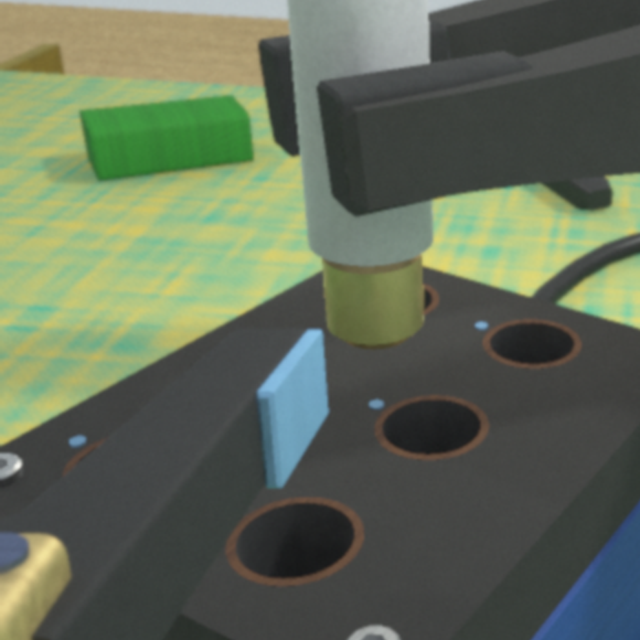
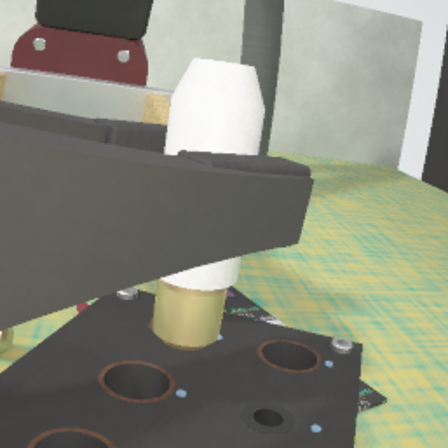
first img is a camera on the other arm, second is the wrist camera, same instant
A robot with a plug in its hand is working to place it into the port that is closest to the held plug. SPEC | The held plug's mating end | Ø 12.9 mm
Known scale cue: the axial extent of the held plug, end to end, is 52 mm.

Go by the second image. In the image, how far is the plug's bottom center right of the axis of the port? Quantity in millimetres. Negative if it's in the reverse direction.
8

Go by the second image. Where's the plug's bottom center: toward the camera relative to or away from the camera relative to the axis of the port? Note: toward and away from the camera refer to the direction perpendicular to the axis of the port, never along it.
toward

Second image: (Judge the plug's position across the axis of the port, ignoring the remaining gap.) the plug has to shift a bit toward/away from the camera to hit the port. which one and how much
away, 2 mm

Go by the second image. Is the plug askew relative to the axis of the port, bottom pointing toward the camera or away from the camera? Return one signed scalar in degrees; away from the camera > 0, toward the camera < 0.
0

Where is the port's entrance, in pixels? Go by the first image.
(432, 426)

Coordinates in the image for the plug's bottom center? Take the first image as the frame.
(376, 333)

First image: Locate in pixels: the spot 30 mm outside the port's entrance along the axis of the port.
(426, 227)

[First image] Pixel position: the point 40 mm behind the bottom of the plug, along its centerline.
(360, 38)

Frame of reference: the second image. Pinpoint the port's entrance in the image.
(137, 380)

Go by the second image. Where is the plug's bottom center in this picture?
(184, 338)

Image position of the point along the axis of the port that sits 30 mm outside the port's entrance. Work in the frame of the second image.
(152, 244)

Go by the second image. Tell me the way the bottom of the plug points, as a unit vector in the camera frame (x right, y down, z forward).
[-0.14, 0.96, 0.23]

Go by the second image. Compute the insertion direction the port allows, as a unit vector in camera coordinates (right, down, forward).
[-0.14, 0.96, 0.23]

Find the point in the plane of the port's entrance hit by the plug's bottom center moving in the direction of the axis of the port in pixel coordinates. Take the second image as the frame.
(176, 391)

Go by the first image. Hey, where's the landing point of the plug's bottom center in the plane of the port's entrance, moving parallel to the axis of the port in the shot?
(380, 409)

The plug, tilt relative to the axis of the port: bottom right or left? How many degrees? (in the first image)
0°

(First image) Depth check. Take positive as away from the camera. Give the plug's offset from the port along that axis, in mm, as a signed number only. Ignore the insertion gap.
+5

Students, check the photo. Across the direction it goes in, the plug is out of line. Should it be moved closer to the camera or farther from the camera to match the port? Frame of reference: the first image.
Closer

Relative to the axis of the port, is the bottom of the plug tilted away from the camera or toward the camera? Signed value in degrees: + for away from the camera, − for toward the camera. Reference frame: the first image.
0
